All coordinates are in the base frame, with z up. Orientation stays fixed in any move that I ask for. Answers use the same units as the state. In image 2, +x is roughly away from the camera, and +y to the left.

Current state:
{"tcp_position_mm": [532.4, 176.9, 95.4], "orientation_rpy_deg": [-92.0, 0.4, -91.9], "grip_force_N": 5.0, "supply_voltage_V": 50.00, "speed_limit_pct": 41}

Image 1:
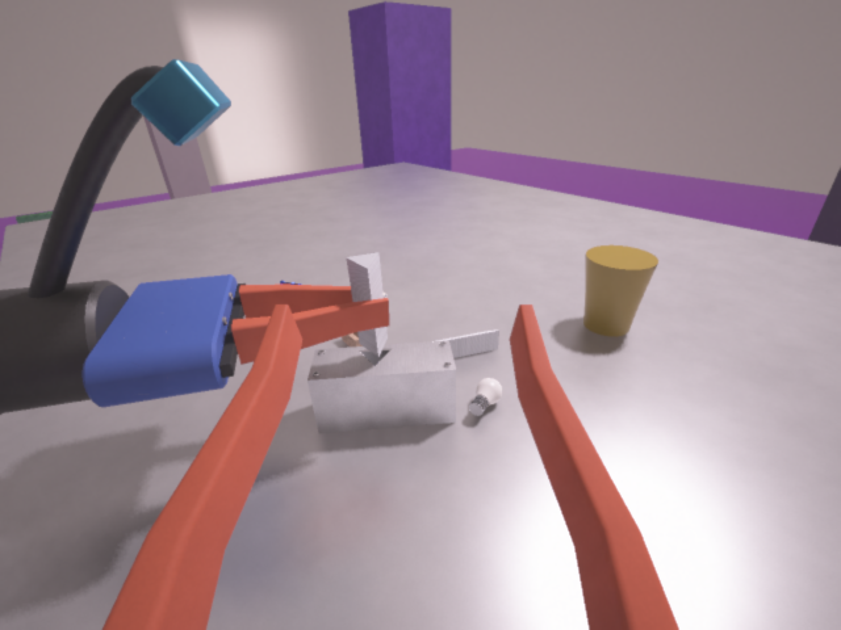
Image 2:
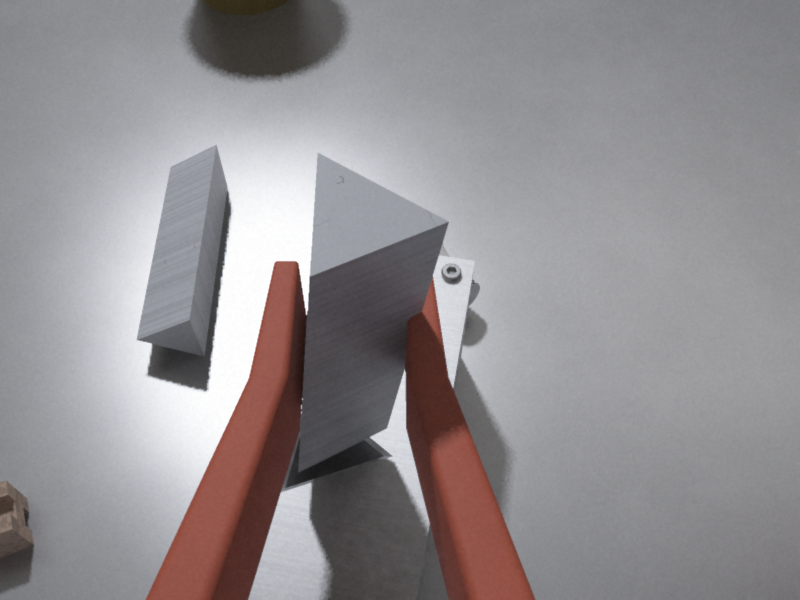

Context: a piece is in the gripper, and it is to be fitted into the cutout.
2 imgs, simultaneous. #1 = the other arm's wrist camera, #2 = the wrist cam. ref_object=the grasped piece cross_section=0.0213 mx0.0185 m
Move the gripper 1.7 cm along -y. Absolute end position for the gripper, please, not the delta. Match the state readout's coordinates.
[532.4, 159.9, 95.4]
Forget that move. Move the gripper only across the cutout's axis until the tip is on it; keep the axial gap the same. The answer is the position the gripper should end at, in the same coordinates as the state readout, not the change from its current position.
[531.9, 178.3, 95.4]
